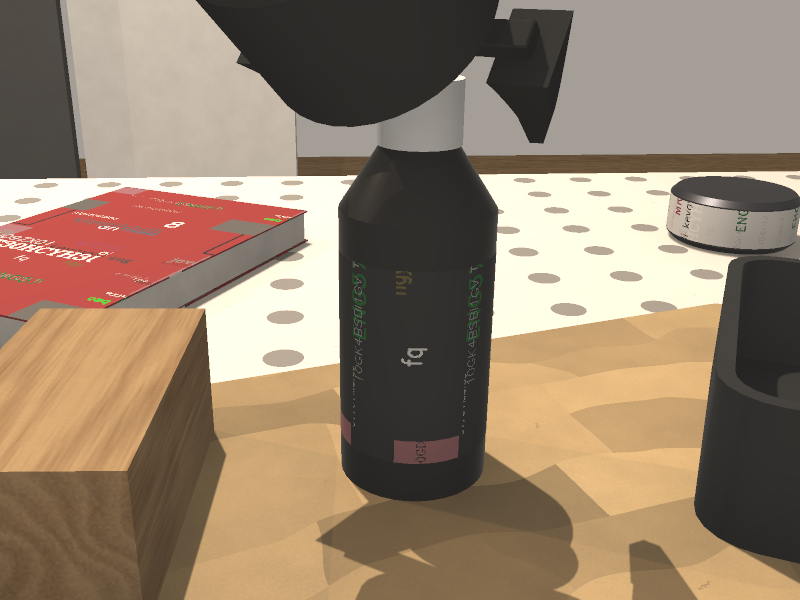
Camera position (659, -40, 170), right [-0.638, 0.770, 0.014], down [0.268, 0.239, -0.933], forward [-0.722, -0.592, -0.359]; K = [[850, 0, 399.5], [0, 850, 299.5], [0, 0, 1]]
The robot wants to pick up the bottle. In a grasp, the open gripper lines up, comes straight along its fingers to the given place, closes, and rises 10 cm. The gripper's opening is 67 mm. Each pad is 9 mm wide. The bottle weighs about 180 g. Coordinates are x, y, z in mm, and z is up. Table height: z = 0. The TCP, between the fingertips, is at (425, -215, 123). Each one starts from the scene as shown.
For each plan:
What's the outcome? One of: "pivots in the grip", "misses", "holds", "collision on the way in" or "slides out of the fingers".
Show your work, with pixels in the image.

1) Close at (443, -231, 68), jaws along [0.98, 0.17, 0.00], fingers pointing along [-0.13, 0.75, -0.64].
Open fingertips: (317, 304) and (415, 251)
Their height above the table: 68 mm
Way in: clear.
The fingers overlap it by 10 mm from their tips.
They meet a corner or a slope.
That's too steep for friction to hold.
Answer: slides out of the fingers

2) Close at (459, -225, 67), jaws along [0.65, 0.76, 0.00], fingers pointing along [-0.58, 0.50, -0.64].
Open fingertips: (343, 261) and (367, 330)
Their height above the table: 67 mm
Way in: clear.
The fingers overlap it by 10 mm from their tips.
They meet a corner or a slope.
That's too steep for friction to hold.
Answer: slides out of the fingers

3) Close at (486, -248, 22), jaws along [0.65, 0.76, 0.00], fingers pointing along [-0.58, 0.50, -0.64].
Open fingertips: (254, 376) and (257, 468)
Their height above the table: 22 mm
Way in: a finger hits the block at (138, 310).
Answer: collision on the way in
